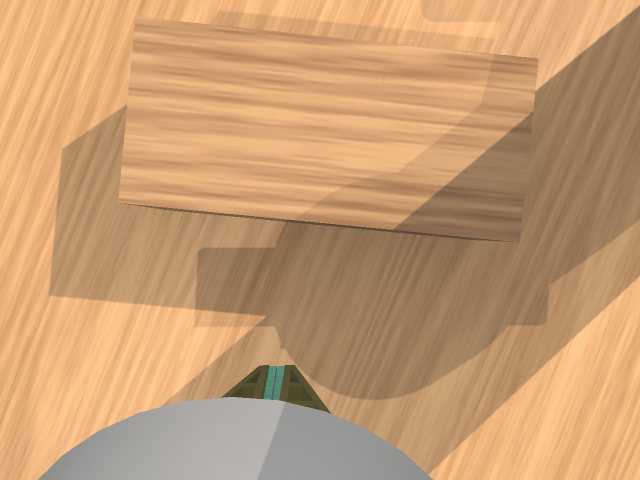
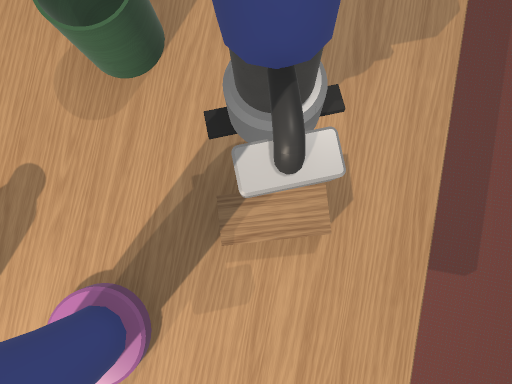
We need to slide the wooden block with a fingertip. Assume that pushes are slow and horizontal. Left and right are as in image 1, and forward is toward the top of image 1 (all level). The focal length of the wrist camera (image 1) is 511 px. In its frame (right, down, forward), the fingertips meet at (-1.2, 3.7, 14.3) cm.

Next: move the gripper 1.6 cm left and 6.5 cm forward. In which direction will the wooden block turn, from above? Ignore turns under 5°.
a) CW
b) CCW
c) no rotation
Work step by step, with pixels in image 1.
The push goes from (277, 373) to (219, 141).
In image 1, it goes mostly up.
The center of mass is at (326, 144).
The push's line passes left of the center of mass.
Pushing up, left of the center of mass, turns it clockwise.
Answer: a

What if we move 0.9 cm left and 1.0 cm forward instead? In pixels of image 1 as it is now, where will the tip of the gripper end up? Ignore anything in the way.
(243, 337)
